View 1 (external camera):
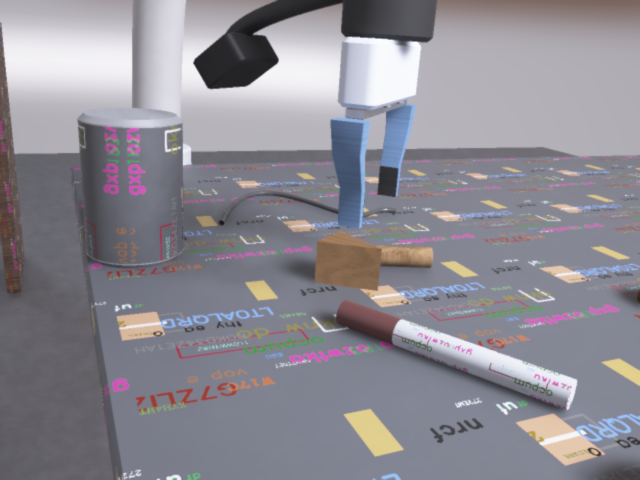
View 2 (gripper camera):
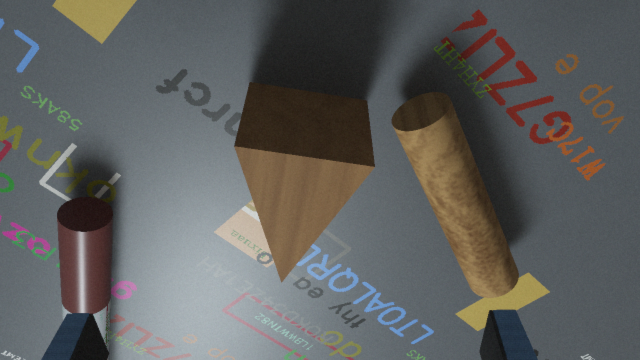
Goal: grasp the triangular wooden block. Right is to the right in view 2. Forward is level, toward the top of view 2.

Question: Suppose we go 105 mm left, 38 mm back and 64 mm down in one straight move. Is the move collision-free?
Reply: No.
